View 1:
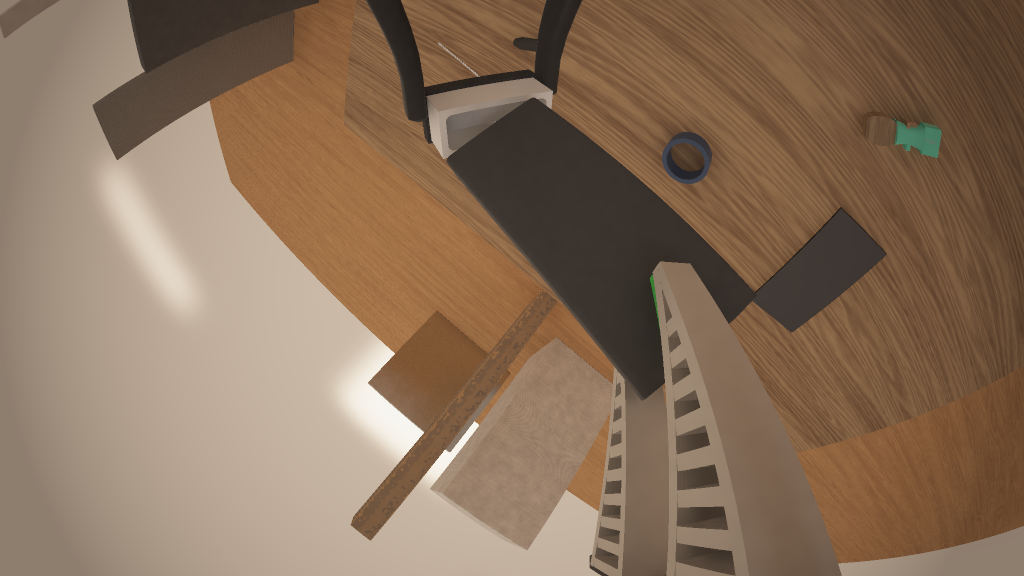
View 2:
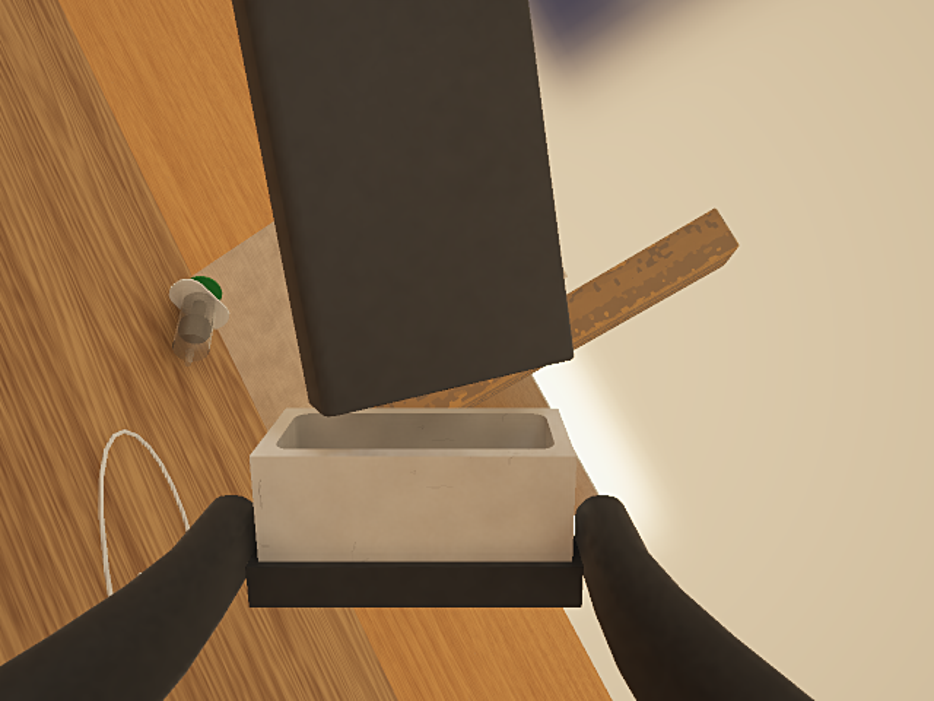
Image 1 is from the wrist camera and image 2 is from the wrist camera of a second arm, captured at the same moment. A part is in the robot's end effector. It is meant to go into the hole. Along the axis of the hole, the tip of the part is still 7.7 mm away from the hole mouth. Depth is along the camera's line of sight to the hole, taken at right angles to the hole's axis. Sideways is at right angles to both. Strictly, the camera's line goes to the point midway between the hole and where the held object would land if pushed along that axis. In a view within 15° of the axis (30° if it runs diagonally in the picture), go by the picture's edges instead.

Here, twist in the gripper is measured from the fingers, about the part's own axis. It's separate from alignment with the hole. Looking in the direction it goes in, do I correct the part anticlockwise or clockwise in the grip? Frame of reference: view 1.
clockwise
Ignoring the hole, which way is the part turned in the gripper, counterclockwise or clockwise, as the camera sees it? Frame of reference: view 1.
It's turned counterclockwise in the gripper.
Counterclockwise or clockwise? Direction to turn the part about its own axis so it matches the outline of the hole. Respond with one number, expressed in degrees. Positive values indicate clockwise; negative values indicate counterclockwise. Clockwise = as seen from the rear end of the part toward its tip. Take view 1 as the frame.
23
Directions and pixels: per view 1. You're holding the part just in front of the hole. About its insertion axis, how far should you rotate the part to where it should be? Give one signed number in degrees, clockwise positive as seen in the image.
+23°
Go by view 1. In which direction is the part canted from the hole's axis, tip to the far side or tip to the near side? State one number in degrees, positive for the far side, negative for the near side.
-10
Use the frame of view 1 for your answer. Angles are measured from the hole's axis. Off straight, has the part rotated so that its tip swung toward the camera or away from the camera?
Toward the camera
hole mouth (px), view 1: (498, 123)
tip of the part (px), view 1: (496, 138)
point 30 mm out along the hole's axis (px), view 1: (534, 160)
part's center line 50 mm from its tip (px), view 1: (583, 221)
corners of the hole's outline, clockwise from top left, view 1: (445, 116), (546, 97), (544, 130), (449, 151)
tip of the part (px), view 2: (444, 380)
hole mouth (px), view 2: (417, 430)
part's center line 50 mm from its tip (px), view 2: (391, 53)
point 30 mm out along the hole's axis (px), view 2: (414, 240)
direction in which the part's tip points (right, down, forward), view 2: [0.15, 0.98, 0.16]
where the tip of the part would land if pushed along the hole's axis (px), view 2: (444, 425)
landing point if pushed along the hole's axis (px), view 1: (488, 129)
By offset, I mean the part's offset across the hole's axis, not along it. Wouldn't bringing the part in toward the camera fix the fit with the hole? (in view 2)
Yes
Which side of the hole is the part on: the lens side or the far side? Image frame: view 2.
the far side
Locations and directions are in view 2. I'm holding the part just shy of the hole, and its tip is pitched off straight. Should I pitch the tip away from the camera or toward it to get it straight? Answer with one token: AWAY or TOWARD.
AWAY
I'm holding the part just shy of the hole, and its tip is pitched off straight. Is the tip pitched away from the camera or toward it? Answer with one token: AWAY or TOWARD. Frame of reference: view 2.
TOWARD
